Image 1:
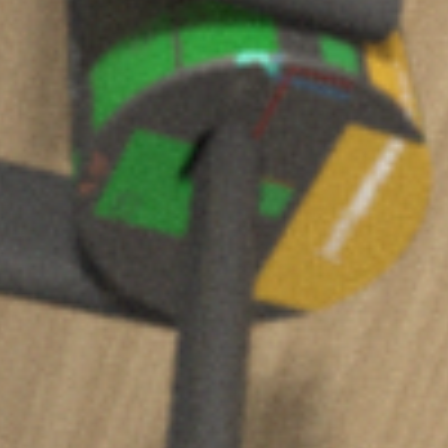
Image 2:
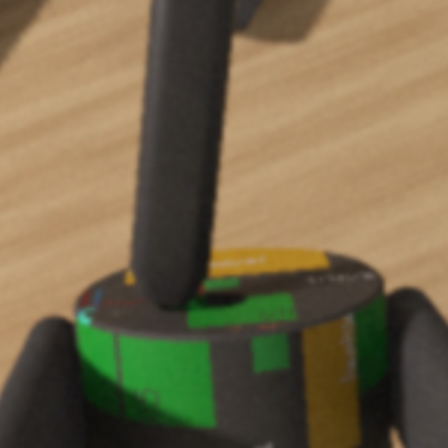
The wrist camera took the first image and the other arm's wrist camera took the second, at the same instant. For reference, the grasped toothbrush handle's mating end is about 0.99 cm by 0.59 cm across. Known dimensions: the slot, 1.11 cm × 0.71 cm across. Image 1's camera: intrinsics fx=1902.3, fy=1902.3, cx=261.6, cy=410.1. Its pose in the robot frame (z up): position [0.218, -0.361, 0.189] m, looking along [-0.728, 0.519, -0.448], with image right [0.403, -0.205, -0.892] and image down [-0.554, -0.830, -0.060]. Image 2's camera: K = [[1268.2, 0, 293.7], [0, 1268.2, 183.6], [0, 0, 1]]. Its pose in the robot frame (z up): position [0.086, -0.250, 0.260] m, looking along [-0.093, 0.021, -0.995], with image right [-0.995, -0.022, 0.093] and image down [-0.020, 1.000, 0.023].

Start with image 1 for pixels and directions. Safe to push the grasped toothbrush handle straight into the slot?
No. Swing the grasped toothbrush handle's rear end 9 deg to the right and 6 deg toward the viewer, pivoting on its leading end. Move the grasped toothbrush handle 2 mm to the left and 4 mm away from the viewer. Then push it straight in.
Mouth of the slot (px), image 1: (215, 165)
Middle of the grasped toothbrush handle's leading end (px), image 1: (230, 139)
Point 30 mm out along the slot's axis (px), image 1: (237, 370)
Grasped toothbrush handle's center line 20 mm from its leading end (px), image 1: (217, 288)
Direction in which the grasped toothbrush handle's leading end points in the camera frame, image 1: [0.05, -0.82, 0.56]
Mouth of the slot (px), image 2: (202, 301)
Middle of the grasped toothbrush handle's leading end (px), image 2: (166, 300)
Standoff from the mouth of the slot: 1 mm
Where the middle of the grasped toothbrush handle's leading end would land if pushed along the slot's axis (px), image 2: (167, 305)
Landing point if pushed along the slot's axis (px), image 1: (229, 135)
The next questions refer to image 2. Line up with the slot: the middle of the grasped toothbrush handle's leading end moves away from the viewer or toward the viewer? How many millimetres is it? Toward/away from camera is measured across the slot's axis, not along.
0 mm
